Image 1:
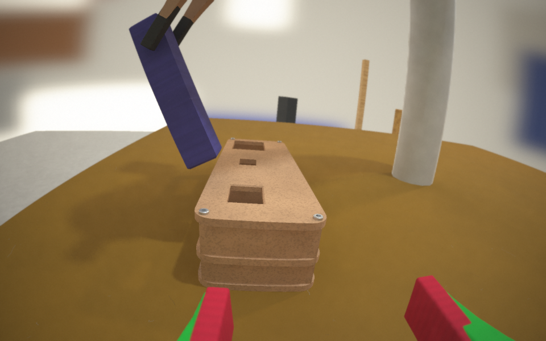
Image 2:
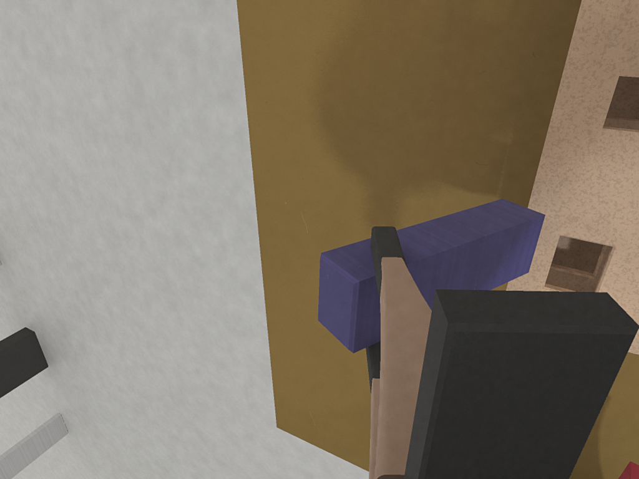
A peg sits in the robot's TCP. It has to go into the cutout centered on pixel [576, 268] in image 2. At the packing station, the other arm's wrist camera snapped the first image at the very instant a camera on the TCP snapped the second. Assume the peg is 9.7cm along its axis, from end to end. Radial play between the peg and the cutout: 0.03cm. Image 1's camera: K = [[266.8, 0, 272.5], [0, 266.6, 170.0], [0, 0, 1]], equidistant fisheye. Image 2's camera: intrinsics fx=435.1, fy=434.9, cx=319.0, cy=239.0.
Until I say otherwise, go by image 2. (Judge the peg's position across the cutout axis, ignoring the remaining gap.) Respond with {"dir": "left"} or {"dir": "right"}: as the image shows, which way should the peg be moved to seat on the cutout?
{"dir": "right"}
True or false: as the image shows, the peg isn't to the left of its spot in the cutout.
False
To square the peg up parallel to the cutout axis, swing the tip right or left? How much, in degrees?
27° left
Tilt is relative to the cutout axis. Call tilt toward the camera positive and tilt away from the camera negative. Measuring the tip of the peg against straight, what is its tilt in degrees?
-4°
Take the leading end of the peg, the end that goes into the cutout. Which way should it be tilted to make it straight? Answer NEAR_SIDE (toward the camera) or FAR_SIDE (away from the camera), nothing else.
NEAR_SIDE
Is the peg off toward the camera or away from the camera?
toward the camera
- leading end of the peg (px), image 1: (206, 159)
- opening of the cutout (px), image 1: (245, 193)
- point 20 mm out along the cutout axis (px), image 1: (247, 160)
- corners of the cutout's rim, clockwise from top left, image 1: (230, 184), (262, 186), (263, 203), (226, 201)
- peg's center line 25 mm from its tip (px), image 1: (190, 123)
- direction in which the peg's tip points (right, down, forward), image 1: [0.37, 0.89, 0.27]
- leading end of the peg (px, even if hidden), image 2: (517, 234)
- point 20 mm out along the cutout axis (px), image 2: (574, 290)
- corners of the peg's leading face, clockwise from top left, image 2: (505, 201), (543, 215), (528, 268), (493, 251)
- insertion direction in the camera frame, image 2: [0.49, -0.40, 0.77]
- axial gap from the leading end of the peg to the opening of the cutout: 15 mm
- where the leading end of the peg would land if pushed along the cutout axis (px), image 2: (521, 221)
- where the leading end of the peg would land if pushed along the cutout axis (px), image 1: (206, 181)
